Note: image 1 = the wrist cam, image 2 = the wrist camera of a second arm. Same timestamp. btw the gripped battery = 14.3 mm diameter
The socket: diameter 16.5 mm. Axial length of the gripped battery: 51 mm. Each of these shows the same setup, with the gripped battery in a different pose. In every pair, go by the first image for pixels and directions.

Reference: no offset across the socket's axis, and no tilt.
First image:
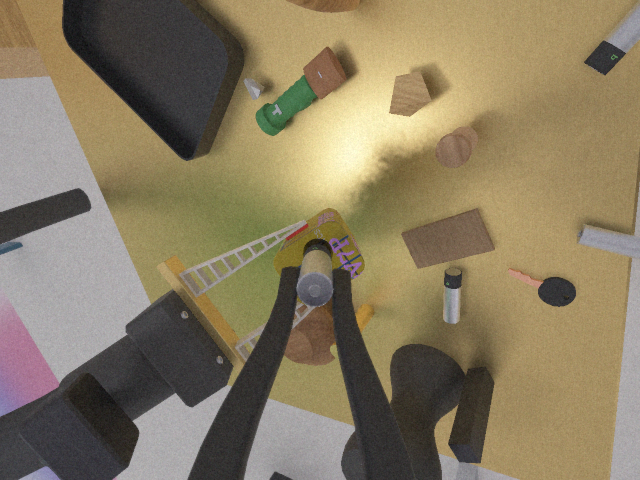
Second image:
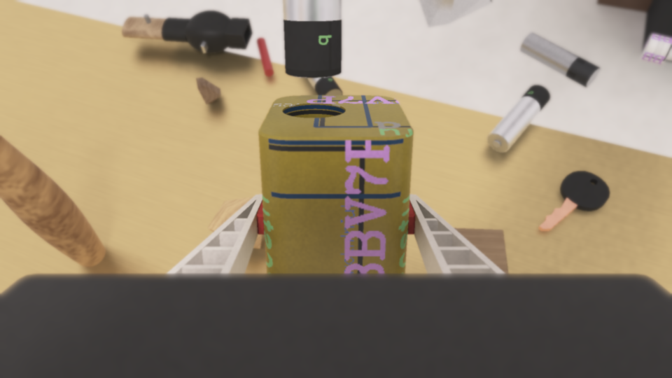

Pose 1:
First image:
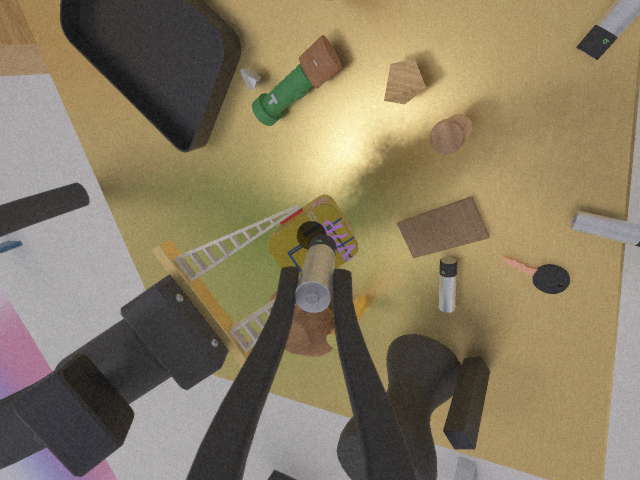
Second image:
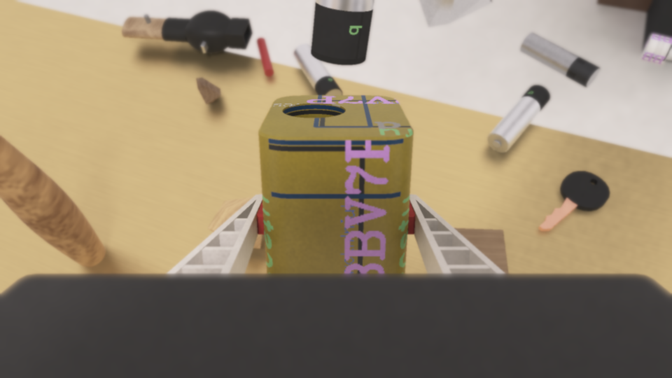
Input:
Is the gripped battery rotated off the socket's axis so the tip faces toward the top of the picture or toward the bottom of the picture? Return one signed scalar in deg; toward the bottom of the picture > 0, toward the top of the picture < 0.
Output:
-11

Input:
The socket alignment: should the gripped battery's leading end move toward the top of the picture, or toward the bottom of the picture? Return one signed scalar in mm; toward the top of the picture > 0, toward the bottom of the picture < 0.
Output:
3.3

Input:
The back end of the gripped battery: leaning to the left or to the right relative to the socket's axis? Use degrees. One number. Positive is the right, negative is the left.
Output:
-4

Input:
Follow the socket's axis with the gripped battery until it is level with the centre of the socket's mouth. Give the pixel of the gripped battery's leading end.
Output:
x=323, y=241

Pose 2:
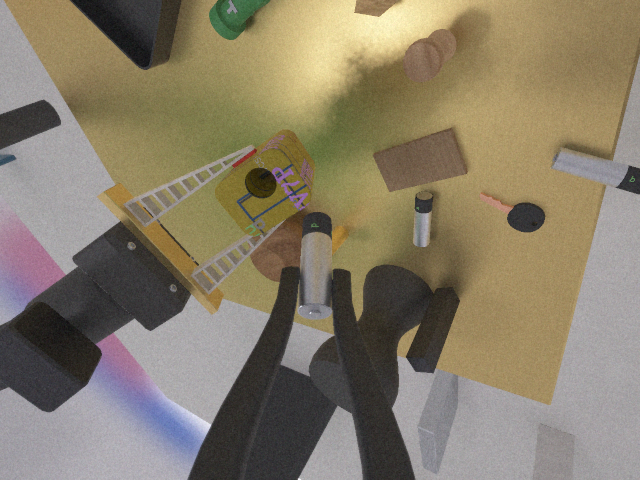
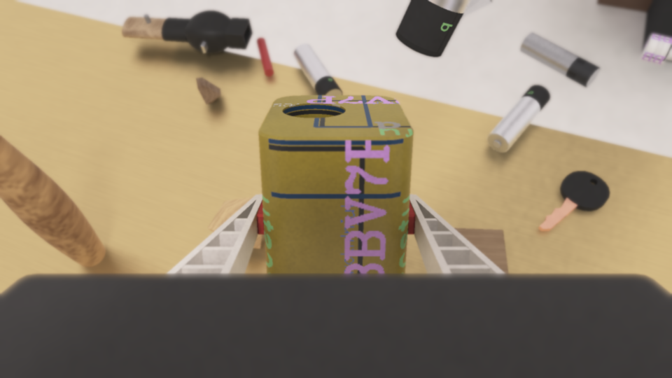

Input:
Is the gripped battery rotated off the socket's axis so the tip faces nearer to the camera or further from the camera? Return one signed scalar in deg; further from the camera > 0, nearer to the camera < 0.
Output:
-24

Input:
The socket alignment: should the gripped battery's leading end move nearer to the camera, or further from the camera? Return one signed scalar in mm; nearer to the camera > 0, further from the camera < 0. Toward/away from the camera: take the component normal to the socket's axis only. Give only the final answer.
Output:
5.0

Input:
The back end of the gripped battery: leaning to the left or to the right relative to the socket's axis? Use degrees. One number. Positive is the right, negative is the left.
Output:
8

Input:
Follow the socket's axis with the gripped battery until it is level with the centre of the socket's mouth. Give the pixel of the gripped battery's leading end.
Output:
x=318, y=210

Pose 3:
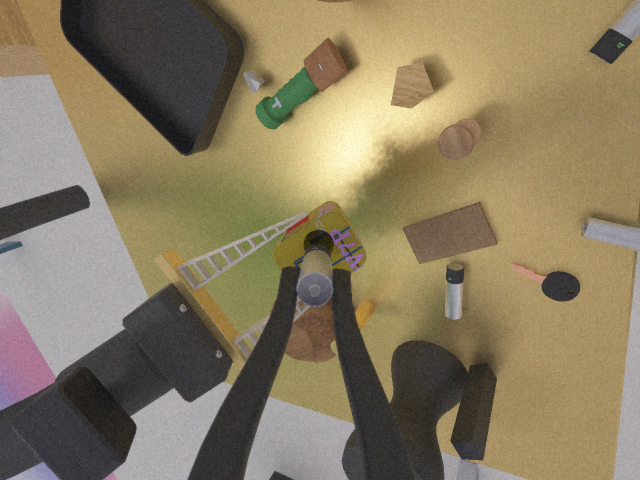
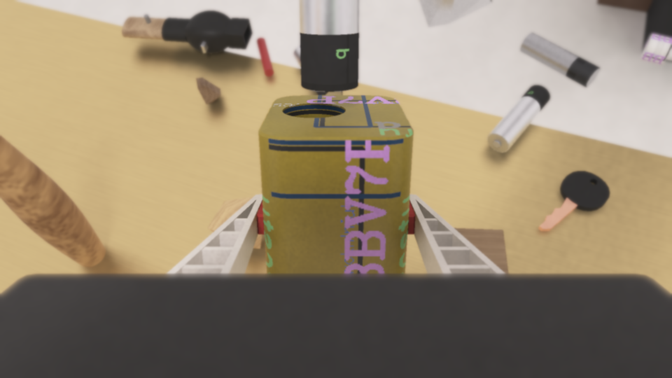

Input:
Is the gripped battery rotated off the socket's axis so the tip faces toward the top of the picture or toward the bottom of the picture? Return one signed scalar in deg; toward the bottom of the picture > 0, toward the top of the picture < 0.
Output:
0

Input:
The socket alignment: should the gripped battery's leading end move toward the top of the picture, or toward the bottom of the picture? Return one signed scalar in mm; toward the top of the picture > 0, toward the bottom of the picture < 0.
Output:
5.3

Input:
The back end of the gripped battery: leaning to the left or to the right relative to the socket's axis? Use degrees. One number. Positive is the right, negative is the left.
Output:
0

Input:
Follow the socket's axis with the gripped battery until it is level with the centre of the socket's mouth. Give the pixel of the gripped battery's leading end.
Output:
x=317, y=254

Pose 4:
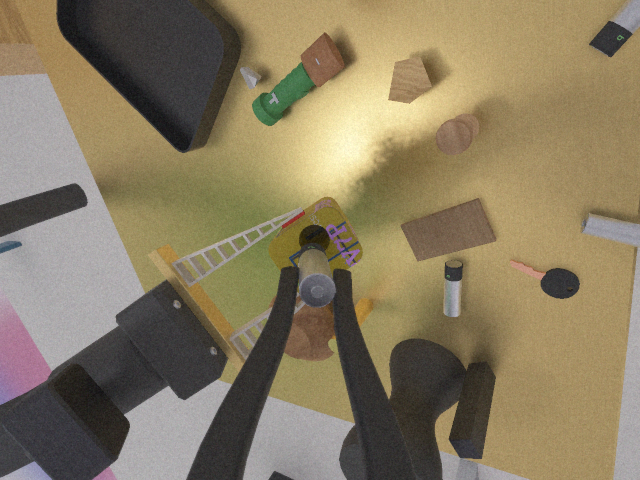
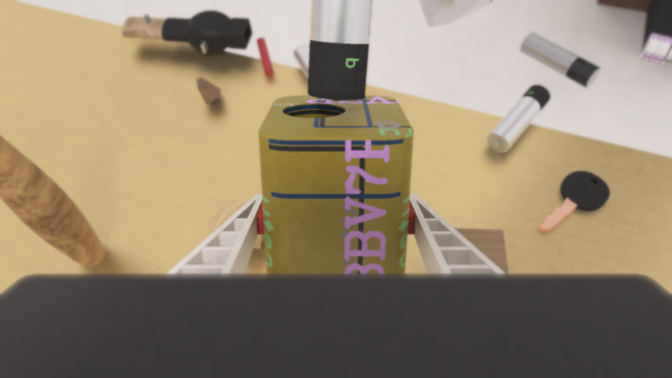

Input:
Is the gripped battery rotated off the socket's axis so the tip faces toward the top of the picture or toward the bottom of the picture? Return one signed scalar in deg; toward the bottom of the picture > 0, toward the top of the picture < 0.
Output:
-2

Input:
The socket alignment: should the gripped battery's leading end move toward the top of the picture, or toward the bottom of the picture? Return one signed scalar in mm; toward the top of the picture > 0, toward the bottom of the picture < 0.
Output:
7.5

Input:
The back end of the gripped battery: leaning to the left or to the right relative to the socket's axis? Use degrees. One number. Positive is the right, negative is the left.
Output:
4

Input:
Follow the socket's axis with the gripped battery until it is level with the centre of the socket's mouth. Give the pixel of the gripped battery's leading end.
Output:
x=312, y=253
